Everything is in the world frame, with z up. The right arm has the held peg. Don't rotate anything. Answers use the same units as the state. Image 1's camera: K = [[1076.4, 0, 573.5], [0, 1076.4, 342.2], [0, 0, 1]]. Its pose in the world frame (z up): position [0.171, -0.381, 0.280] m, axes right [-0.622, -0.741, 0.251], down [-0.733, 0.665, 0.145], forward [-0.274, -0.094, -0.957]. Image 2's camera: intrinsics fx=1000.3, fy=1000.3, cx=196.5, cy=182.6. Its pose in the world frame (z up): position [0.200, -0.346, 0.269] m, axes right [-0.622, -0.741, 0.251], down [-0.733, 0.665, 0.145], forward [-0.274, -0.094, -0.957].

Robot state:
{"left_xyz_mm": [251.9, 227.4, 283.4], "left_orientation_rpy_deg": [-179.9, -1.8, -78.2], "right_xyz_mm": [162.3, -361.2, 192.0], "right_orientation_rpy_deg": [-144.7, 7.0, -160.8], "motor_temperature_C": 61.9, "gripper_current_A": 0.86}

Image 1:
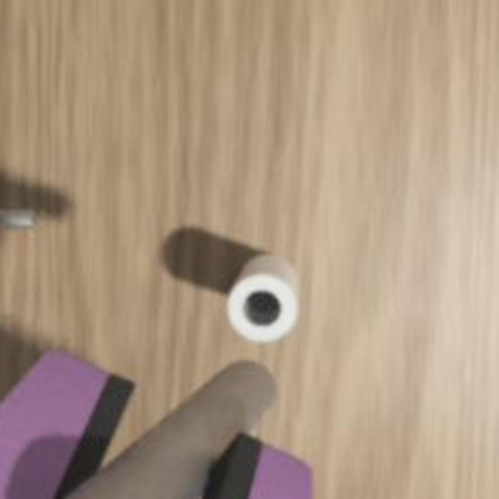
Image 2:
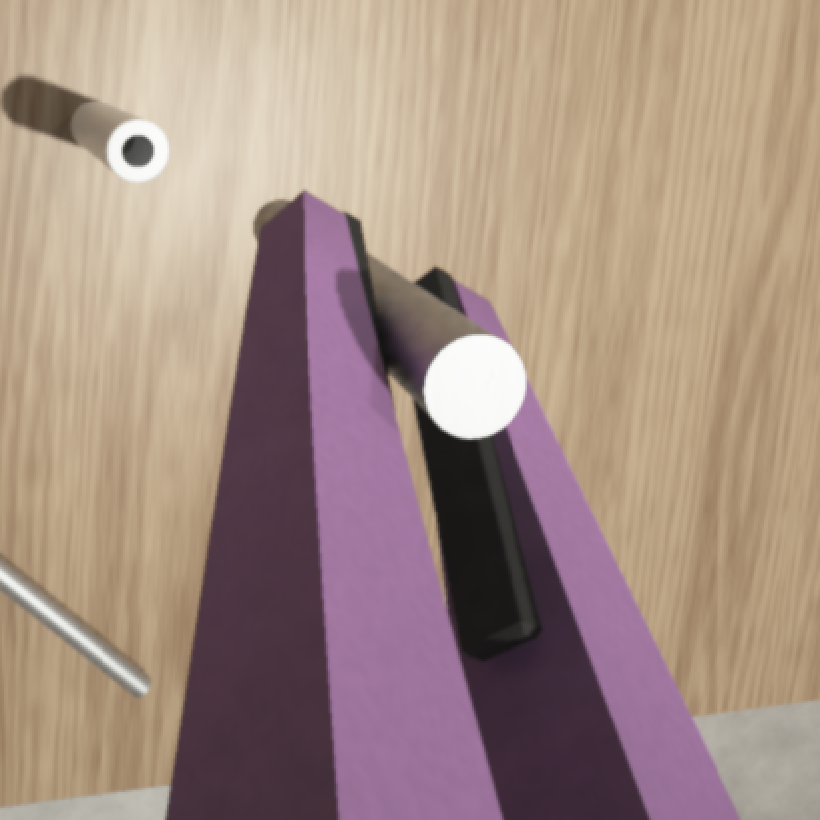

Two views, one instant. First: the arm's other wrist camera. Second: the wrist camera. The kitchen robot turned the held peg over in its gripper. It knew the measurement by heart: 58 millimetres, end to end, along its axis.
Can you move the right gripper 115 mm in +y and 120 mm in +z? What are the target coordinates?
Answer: [162.3, -246.2, 312.0]
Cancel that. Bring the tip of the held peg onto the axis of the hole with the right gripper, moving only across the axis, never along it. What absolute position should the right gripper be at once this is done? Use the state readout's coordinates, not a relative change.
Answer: [162.0, -360.4, 192.0]
